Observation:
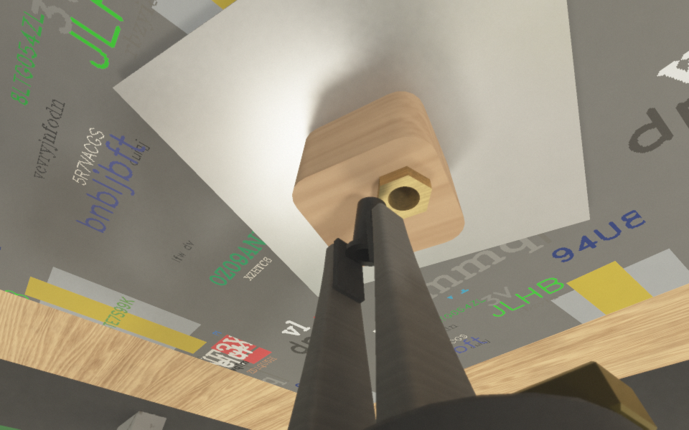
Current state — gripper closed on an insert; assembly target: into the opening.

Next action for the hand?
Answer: Swing the insert's tail end 6° to the right and 10° toward the viewer, pivoting on its leading end. Move the insert 11.7 mm to the right and 2.4 mm away from the viewer. Then guide it straight in.
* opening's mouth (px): (403, 198)
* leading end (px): (371, 206)
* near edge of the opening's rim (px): (403, 186)
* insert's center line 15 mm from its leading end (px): (368, 240)
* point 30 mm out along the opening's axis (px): (411, 261)

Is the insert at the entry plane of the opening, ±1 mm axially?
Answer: no
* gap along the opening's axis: 5.6 mm
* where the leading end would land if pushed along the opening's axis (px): (371, 196)
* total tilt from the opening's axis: 11°
